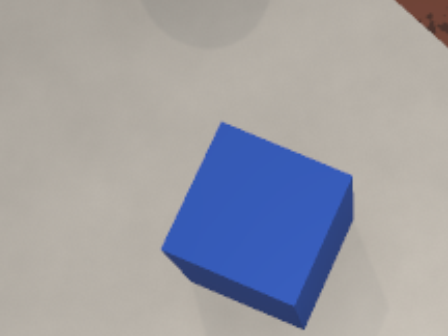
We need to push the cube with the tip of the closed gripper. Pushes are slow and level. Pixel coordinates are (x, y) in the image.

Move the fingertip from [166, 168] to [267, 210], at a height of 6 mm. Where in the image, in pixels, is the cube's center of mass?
[265, 233]

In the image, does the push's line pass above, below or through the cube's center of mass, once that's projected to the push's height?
Above it

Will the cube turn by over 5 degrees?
Yes.
